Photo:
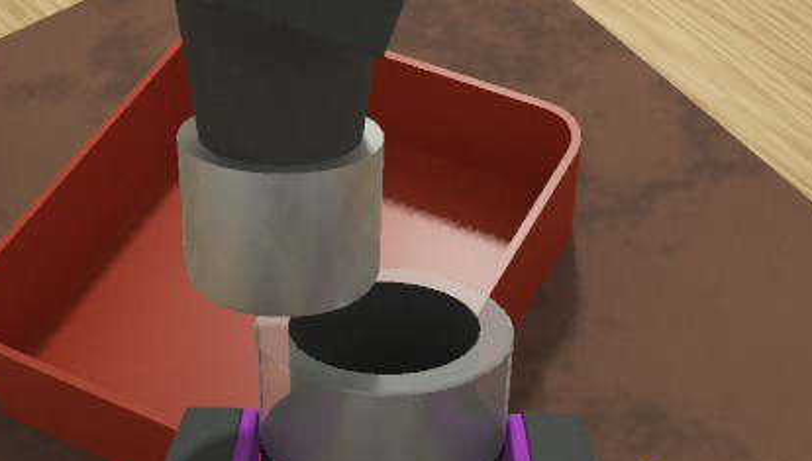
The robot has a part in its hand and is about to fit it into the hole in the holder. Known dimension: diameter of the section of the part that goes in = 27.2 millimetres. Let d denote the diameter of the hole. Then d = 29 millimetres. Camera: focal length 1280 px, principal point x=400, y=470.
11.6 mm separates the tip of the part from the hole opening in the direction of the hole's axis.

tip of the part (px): x=283, y=273
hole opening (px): x=384, y=325
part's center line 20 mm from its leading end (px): x=281, y=136
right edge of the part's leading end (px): x=374, y=274
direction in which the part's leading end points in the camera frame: [-0.04, 0.82, 0.57]
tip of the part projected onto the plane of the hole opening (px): x=285, y=345
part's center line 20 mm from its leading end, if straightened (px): x=278, y=136

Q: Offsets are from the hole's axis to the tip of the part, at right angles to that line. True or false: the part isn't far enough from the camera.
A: True

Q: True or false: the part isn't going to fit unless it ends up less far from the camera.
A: False

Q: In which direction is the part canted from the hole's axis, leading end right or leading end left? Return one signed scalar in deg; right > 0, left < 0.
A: -1

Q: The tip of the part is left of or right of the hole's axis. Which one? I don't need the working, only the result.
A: left

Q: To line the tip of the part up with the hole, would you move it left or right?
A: right

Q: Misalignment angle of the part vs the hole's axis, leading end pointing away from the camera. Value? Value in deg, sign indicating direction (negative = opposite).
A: 0
